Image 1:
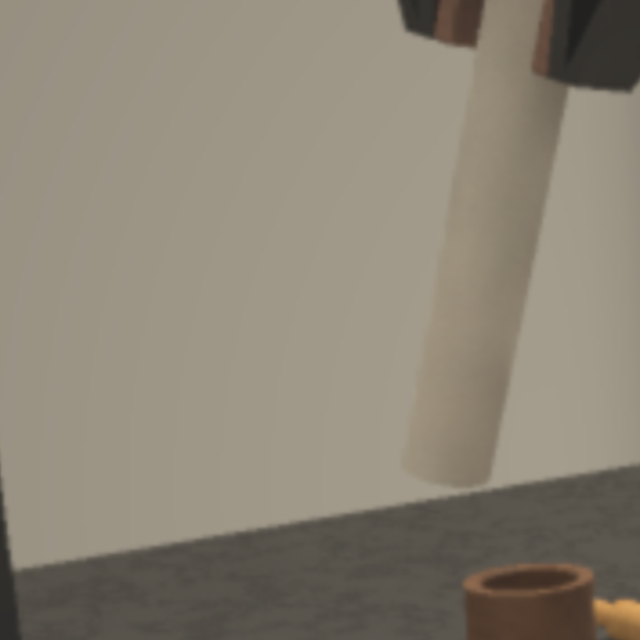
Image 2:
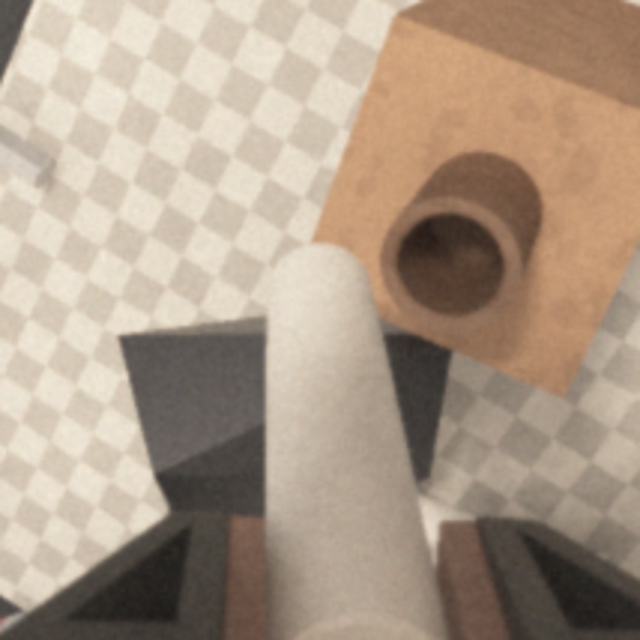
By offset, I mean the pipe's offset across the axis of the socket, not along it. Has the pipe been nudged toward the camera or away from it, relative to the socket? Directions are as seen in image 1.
Away from it

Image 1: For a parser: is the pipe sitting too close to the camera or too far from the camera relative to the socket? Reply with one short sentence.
It is too far from the camera.

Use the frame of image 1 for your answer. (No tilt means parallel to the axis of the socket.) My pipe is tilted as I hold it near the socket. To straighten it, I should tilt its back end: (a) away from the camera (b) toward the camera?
a

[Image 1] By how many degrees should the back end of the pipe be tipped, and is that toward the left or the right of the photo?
13.4°, toward the left.

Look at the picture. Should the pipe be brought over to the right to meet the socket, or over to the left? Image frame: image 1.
right

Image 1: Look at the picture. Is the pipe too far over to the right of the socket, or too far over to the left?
left
